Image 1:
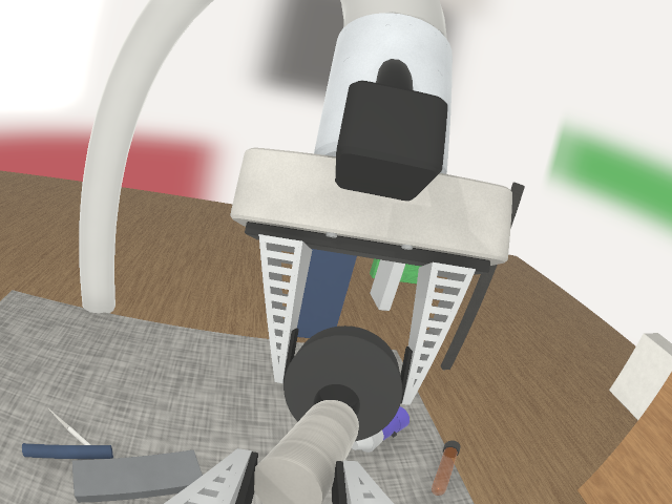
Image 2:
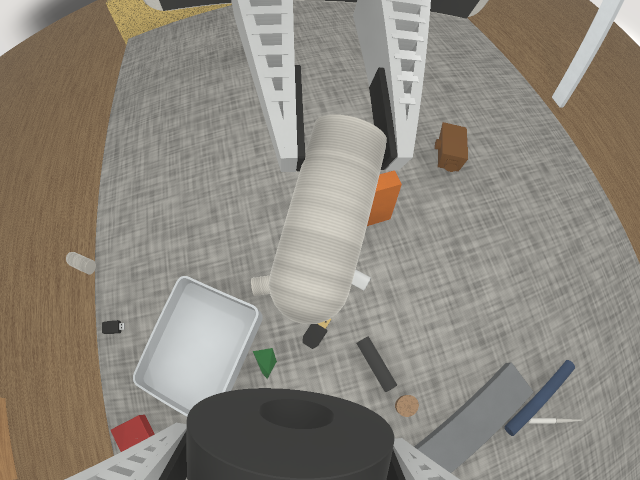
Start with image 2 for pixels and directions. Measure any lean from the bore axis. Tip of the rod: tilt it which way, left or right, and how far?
9.9° to the right
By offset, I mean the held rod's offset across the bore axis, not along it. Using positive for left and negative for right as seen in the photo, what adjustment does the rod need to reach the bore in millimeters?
-2 mm
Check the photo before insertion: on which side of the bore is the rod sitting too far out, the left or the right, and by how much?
The left, 2 mm
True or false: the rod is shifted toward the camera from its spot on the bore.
True
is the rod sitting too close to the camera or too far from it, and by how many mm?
too close to the camera, 9 mm
